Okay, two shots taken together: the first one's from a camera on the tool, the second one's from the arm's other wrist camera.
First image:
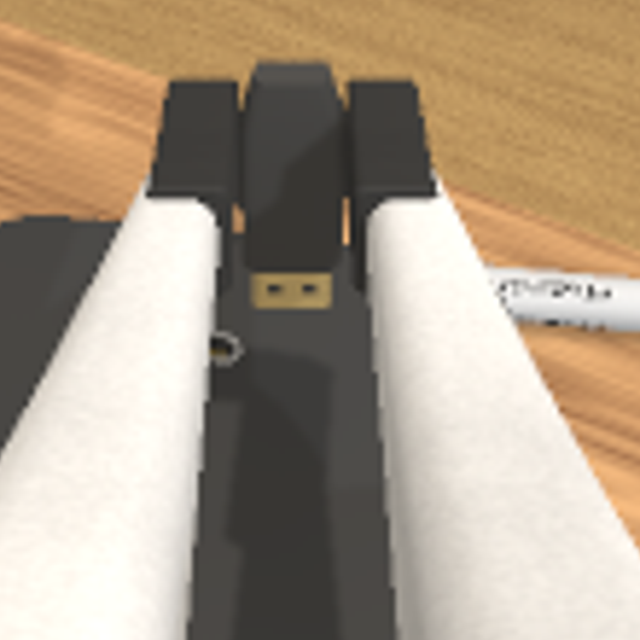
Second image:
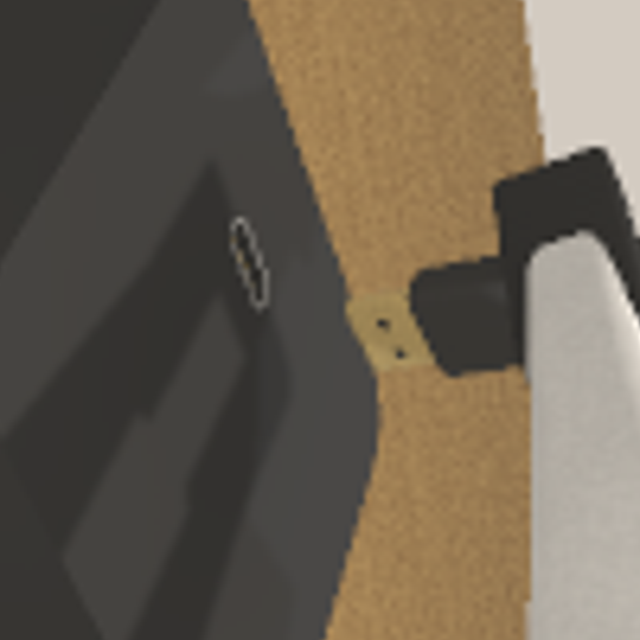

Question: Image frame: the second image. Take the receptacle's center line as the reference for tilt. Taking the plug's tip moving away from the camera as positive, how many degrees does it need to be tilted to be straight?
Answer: -5.8°

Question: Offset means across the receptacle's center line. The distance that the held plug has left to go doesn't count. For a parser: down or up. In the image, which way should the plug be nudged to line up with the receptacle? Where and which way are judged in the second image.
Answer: up

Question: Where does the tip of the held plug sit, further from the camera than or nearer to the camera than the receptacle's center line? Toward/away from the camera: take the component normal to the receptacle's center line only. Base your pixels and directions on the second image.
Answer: Further

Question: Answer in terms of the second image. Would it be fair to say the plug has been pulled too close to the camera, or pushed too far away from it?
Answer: pushed
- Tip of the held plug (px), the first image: (292, 302)
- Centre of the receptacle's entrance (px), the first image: (197, 346)
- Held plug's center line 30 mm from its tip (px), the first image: (292, 85)
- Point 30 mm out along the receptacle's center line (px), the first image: (230, 140)
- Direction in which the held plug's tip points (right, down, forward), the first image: [0.00, 0.83, 0.56]
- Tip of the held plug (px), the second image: (362, 335)
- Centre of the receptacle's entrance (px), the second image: (250, 263)
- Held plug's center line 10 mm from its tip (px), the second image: (461, 319)
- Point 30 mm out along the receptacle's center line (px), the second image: (572, 241)
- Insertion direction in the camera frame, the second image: [-0.94, 0.09, 0.32]
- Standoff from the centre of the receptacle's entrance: 8.4 mm
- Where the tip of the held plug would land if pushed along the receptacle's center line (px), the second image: (279, 339)
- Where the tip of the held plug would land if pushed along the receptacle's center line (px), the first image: (281, 355)
